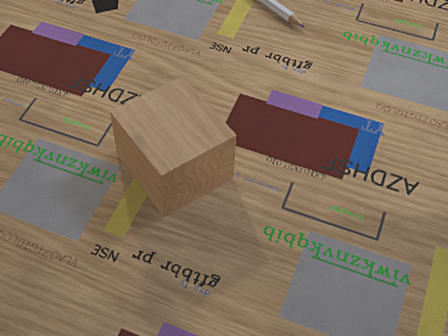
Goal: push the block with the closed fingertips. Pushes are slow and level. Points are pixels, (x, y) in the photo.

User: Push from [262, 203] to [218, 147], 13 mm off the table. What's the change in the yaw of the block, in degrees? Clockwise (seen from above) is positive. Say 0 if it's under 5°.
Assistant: -31
